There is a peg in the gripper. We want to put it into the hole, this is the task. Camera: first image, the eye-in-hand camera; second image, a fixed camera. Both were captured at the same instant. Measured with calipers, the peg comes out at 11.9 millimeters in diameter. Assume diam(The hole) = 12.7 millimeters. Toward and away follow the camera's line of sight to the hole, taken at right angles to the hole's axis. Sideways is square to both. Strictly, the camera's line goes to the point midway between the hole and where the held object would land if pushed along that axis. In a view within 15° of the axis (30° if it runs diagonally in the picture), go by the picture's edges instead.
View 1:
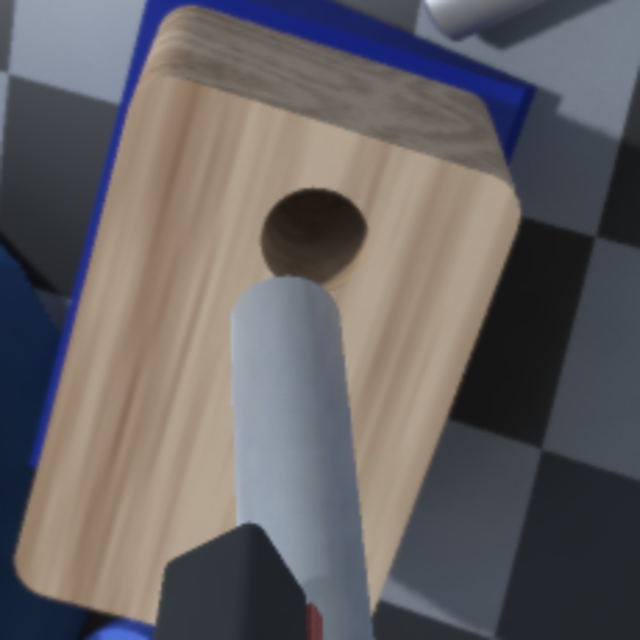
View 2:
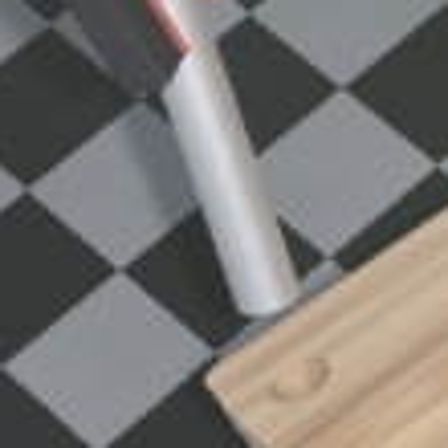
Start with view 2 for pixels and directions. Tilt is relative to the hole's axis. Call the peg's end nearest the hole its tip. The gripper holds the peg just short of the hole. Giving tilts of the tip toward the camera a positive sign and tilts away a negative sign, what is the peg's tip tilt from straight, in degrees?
+9°
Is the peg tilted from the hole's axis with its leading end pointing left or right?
left
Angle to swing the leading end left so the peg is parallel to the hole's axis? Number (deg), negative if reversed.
-13
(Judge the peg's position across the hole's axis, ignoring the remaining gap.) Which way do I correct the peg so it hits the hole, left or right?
left
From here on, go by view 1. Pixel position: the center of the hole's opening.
(315,241)
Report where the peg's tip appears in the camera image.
(285,317)
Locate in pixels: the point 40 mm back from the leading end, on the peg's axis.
(302,573)
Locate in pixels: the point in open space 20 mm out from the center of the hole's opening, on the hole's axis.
(314,299)
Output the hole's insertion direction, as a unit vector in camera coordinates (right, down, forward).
[0.00, -0.51, 0.86]
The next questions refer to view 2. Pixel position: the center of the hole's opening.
(299,380)
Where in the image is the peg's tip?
(271,304)
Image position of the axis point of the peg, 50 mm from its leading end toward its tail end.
(185,58)
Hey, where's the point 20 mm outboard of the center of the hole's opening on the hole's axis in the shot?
(248,305)
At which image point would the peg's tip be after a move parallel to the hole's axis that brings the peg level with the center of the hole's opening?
(318,375)
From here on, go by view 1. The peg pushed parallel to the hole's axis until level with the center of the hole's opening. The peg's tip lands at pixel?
(287,261)
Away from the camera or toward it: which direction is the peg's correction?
Toward the camera.
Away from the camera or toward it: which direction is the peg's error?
Away from the camera.
